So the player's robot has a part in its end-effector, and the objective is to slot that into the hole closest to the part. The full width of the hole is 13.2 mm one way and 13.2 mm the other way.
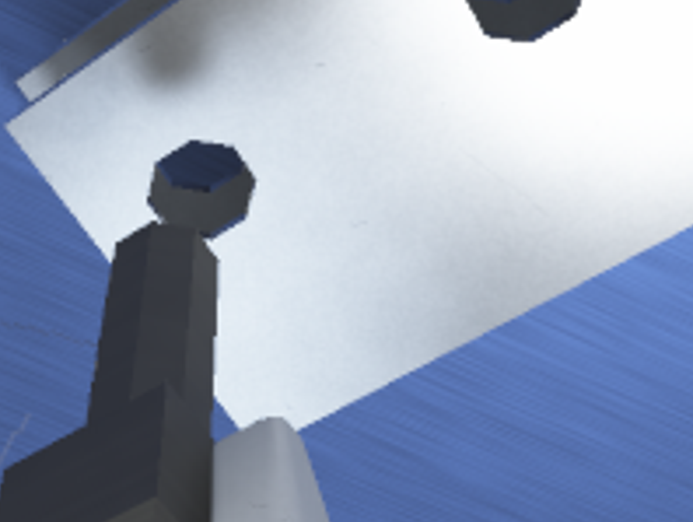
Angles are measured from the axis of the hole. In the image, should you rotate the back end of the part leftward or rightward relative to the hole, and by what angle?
Rightward, 2°

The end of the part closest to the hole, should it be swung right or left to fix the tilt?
It should be swung left.

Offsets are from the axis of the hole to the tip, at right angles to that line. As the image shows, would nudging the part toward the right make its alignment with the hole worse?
No

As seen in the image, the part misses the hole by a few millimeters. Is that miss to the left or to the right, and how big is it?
To the left, 4 mm

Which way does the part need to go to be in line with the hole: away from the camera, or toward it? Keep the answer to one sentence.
It needs to go away from the camera.

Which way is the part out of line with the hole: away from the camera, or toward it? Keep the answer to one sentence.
It is out of line toward the camera.

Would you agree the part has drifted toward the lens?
Yes
